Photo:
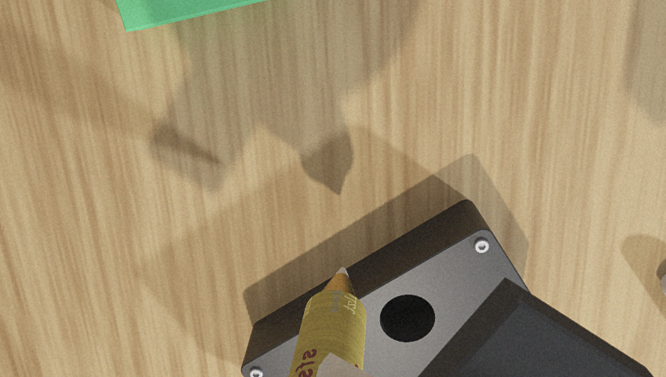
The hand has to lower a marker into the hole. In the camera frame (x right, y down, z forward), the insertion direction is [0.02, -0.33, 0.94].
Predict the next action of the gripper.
Swing the marker's tail end 5 deg right and 5 deg closer to the camera, pivoting on its leading end. Move the marker 20.8 mm right and 22.2 mm farther from the camera. Then guide it straight in.
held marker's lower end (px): (342, 269)
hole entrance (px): (407, 318)
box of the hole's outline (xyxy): [379, 294, 435, 342]
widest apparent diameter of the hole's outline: 56 px
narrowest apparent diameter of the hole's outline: 47 px
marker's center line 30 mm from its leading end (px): (333, 326)
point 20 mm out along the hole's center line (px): (414, 353)
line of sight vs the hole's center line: 34 deg
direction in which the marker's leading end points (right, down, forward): [0.11, -0.42, 0.90]
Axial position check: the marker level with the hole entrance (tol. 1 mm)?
yes
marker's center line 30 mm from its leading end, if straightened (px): (342, 318)
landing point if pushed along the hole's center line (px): (342, 269)
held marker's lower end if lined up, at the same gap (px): (407, 319)
